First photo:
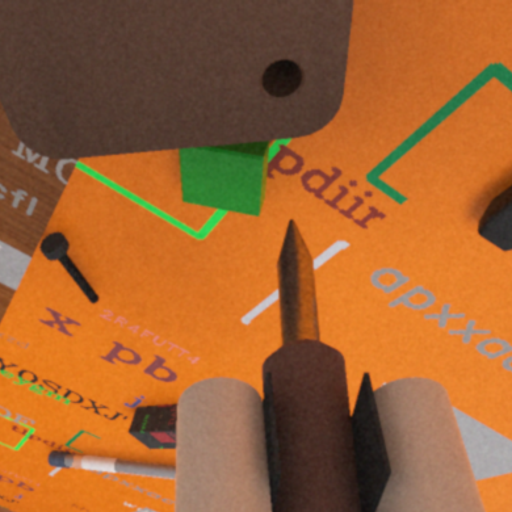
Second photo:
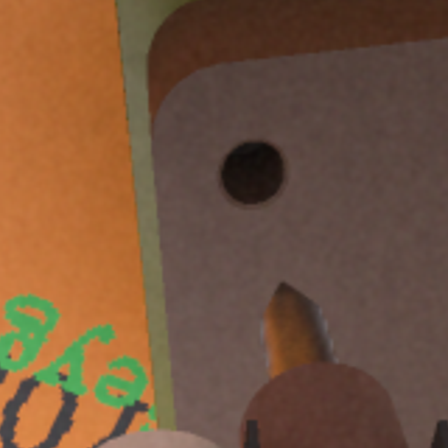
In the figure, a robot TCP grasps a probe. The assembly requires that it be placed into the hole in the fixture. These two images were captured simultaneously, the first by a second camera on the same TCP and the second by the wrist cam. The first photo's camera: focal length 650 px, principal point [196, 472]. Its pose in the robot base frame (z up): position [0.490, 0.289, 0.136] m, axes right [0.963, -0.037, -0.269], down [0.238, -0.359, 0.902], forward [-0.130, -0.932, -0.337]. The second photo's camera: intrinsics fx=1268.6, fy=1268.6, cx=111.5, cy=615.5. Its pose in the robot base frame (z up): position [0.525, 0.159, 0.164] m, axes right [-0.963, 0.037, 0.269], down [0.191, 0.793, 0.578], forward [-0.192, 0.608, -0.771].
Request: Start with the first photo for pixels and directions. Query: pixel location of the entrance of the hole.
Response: [282, 81]

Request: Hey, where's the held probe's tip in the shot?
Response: [291, 220]

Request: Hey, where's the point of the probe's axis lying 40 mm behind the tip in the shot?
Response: [309, 451]

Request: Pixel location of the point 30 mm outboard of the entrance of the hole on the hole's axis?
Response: [292, 212]

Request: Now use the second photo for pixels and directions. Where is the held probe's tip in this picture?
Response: [282, 286]

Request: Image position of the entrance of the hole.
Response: [253, 174]

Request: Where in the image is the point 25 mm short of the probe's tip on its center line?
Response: [315, 422]

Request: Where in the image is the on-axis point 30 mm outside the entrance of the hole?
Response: [280, 288]

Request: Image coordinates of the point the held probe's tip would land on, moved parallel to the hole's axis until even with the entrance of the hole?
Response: [254, 168]

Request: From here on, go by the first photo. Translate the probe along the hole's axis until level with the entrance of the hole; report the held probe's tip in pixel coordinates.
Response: [281, 84]

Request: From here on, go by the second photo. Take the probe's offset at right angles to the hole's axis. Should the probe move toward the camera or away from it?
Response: away

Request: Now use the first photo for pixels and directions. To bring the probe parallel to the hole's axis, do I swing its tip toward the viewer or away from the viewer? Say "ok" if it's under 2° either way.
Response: ok
